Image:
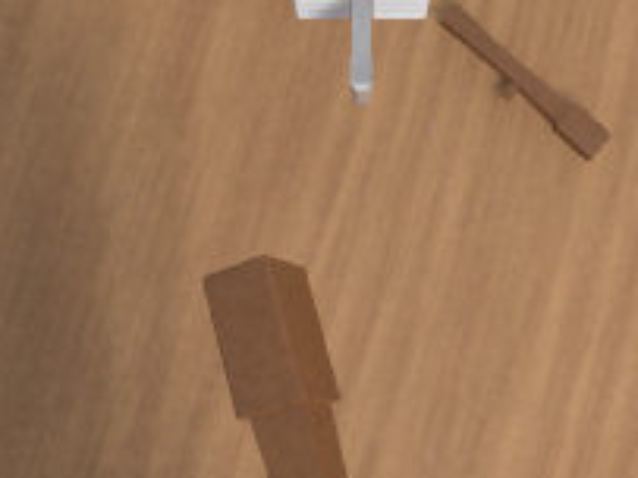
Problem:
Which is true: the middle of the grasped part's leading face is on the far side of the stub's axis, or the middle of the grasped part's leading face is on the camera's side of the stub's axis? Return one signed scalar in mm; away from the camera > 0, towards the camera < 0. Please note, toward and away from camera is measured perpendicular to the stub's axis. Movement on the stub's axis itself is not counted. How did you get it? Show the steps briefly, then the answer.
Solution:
Leading end at (254, 272), stub at (361, 97)
Gap along the axis ≈ 29.7 mm
Pushed straight on, it lands at (263, 75)
Its miss has a component of 19.6 px towards the camera
Scale that way ≈ 3.17 px/mm
Offset = 19.6 / 3.17 = 6.2 mm
Final answer: -6.2
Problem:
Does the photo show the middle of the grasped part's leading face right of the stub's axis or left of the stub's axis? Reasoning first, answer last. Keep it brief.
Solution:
Leading end at (254, 272), stub at (361, 97)
Gap along the axis ≈ 29.7 mm
Pushed straight on, it lands at (263, 75)
Its miss has a component of 98.7 px left
Scale that way ≈ 6.82 px/mm
Offset = 98.7 / 6.82 = 14.5 mm
Final answer: Left
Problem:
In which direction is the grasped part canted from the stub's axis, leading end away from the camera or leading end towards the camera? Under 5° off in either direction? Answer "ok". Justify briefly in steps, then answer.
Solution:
If it were straight, the grasped part would be seen about 72° from end-on
It's seen about 75° from end-on
Its back end leans 75 - 72 = 3° away from the camera, so its leading end points towards the camera
Final answer: ok
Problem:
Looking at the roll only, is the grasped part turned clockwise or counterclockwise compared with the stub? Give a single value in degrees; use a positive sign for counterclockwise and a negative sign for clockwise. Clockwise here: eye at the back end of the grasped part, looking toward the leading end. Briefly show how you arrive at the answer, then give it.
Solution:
Across its leading end, its midline runs from (222, 283) to (286, 260)
Matched to the stub, that would run from (218, 280) to (290, 263)
So it's rolled about 23° counterclockwise
Final answer: 23
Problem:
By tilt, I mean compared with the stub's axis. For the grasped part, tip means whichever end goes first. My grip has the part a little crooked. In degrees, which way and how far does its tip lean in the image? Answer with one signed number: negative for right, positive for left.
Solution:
16°
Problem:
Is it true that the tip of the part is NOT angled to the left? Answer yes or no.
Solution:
no
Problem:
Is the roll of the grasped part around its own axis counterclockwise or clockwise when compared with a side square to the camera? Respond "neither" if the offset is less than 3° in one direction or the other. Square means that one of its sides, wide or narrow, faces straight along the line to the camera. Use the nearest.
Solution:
Counterclockwise
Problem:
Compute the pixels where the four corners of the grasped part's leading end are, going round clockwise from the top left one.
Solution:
(199, 277), (265, 253), (306, 266), (244, 289)
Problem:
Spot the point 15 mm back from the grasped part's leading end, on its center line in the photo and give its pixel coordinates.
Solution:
(282, 379)
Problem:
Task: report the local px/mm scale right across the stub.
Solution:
6.7
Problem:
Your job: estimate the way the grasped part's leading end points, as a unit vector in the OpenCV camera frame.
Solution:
[-0.27, -0.85, 0.45]
